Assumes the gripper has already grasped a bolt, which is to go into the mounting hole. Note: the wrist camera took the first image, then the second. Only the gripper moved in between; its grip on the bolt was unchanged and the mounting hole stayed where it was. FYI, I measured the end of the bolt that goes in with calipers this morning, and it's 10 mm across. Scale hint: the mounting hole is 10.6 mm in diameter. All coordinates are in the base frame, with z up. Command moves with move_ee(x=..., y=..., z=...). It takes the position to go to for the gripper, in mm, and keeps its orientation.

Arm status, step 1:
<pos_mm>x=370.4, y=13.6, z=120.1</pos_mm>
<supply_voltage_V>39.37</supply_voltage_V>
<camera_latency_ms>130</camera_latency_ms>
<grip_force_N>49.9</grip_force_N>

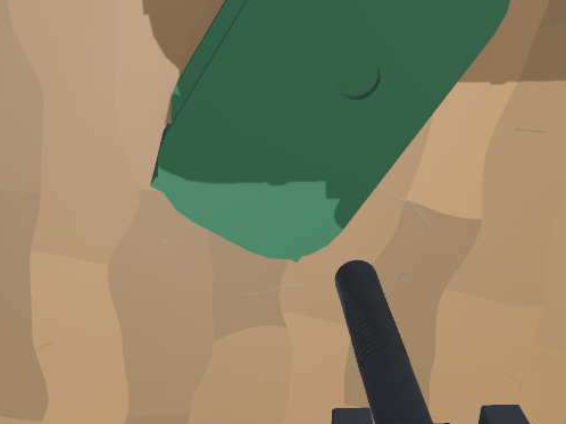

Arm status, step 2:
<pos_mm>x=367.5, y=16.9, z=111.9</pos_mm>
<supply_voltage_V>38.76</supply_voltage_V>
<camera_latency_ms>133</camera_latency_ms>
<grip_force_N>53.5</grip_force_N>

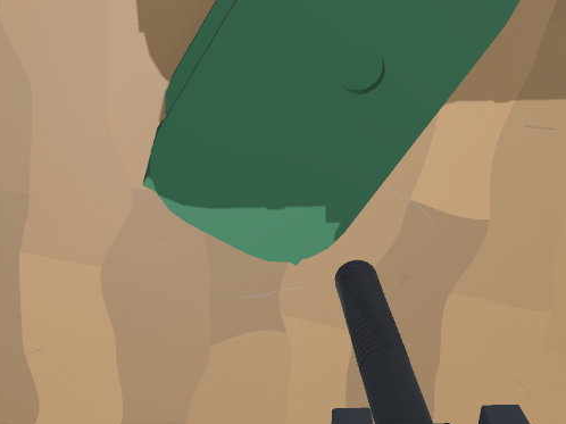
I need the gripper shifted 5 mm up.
move_ee(x=367.5, y=16.9, z=116.9)
